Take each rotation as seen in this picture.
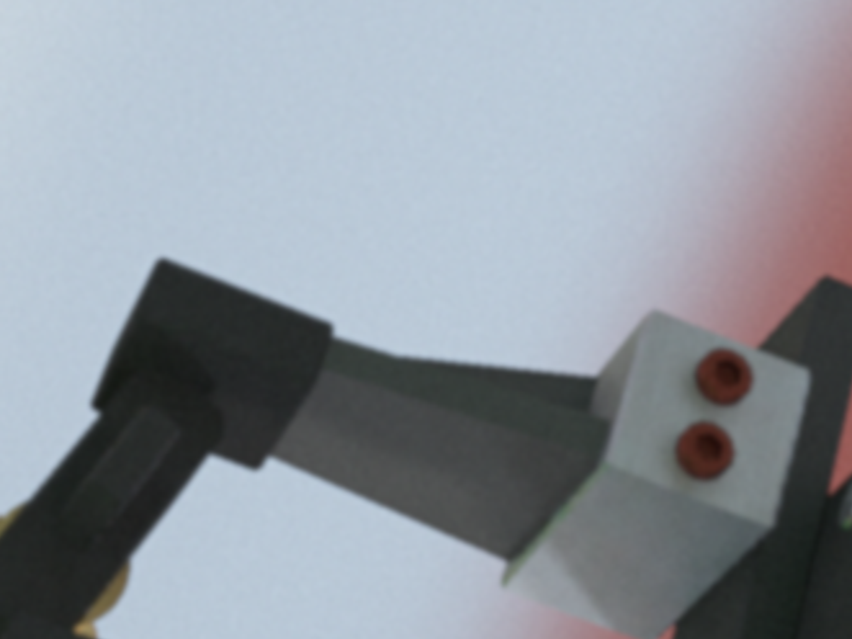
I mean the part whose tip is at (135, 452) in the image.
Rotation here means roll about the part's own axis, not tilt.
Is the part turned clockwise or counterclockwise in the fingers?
clockwise
